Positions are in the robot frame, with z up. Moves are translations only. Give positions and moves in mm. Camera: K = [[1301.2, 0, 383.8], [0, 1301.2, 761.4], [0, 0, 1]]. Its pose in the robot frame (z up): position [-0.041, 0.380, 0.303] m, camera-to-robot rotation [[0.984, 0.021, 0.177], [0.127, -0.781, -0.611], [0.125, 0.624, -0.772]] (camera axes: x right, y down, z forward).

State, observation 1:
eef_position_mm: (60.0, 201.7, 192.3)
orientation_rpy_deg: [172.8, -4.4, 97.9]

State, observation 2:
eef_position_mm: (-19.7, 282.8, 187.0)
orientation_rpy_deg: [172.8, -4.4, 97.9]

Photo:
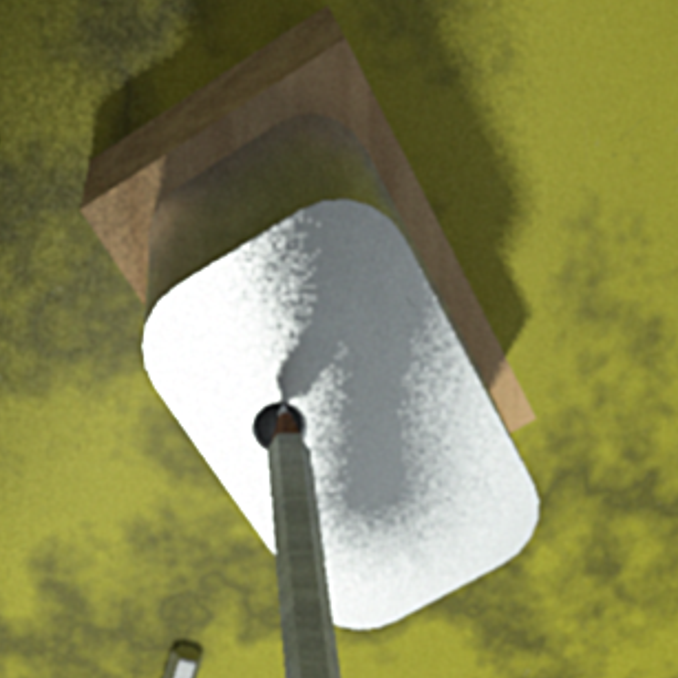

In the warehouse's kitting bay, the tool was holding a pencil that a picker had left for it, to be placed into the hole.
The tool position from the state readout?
(-19.7, 282.8, 187.0)
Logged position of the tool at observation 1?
(60.0, 201.7, 192.3)
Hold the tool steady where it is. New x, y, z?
(-19.7, 282.8, 187.0)
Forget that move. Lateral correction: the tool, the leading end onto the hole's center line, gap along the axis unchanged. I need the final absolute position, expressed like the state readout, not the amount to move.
(-20.1, 278.4, 187.0)
